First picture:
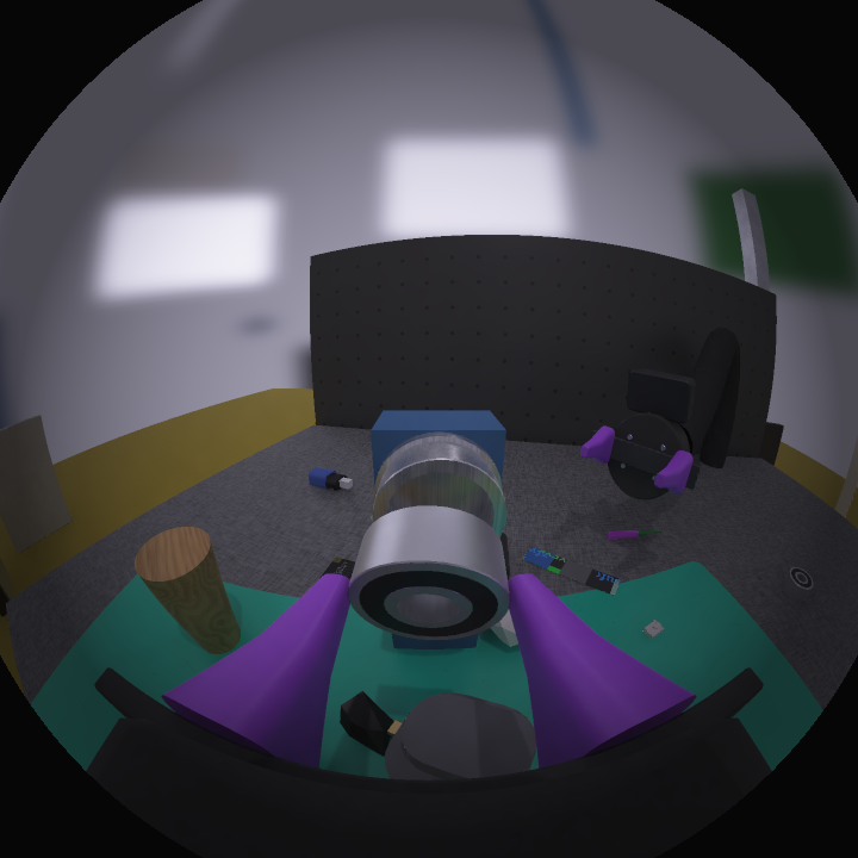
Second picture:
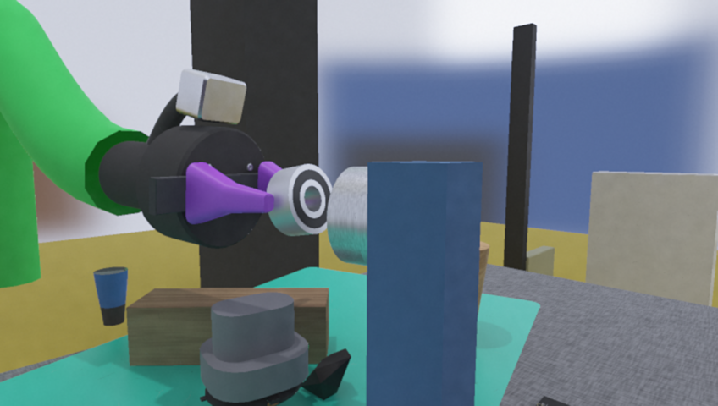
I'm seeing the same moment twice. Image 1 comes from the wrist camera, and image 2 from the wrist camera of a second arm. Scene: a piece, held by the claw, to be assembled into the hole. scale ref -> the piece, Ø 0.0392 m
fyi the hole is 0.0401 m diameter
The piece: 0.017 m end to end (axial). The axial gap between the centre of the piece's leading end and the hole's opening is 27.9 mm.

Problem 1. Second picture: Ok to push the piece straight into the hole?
No. Swing the piece's back end 9 degrees toward the top of the picture and 5 degrees toward the viewer, pivoting on its leading end. Move the piece 7 mm toward the bottom of the picture and 2 mm toward the viewer. Then guide it straight in.

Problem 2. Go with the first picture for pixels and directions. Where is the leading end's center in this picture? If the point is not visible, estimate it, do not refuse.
(431, 557)

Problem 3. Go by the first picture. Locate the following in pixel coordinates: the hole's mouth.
(440, 521)

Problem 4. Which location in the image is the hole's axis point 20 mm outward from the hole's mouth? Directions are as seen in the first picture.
(442, 556)

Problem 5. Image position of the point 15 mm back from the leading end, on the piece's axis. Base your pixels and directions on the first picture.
(428, 603)

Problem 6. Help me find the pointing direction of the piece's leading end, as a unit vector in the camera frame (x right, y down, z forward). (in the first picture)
[0.06, -0.45, 0.89]

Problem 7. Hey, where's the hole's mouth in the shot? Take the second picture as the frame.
(353, 214)

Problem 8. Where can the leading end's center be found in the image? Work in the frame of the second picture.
(313, 198)

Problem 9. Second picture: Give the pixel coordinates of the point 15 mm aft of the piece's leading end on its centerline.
(293, 201)

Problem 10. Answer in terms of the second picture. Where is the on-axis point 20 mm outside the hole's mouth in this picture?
(321, 212)

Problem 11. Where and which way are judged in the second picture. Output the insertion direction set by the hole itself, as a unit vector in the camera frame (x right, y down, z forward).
[0.87, 0.06, -0.49]

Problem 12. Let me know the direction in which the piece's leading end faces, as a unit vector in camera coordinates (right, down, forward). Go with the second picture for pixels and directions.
[0.82, -0.11, -0.56]

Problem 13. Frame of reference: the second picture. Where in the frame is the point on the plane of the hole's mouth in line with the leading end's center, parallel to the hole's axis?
(356, 201)

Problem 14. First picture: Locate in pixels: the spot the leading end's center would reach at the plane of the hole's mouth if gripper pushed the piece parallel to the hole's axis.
(431, 506)
